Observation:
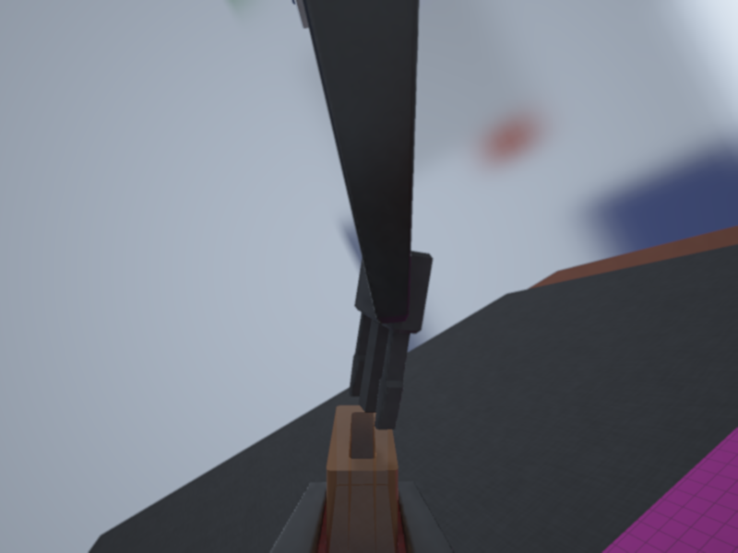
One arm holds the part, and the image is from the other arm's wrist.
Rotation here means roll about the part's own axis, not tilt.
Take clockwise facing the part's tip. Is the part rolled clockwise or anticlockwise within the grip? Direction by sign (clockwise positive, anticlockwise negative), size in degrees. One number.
20.6
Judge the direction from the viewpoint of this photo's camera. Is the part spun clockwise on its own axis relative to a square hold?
no
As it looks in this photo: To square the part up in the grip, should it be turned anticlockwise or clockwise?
clockwise
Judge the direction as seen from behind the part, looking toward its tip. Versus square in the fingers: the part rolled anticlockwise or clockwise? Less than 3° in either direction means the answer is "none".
anticlockwise
